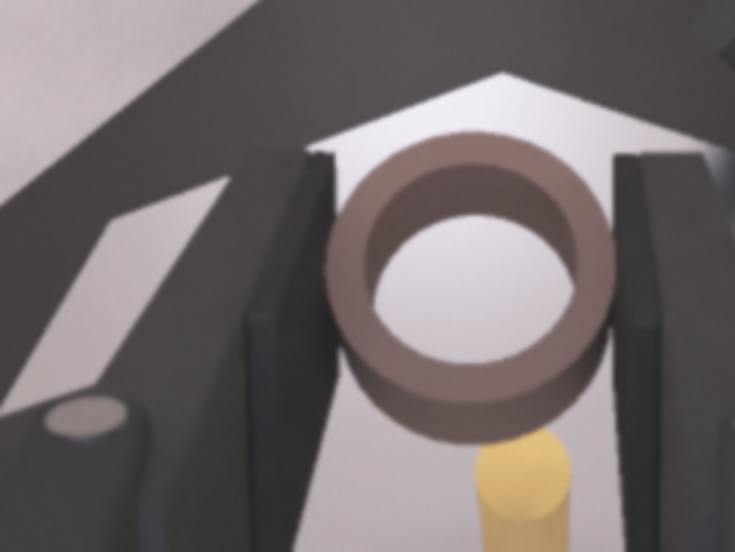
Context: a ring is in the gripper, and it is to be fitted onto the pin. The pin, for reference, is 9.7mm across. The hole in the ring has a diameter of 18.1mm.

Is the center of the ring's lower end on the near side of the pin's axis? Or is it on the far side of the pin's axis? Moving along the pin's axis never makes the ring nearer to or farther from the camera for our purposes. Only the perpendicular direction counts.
far side
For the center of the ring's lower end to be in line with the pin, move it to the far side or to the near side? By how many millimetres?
near side, 5 mm
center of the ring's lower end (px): (474, 309)
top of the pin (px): (522, 471)
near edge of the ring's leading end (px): (483, 446)
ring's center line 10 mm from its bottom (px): (470, 261)
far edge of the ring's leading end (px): (467, 185)
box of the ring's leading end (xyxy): [338, 185, 611, 446]
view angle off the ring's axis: 23°
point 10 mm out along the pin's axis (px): (521, 436)
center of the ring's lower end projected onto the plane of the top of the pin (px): (485, 426)
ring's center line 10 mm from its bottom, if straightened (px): (470, 261)
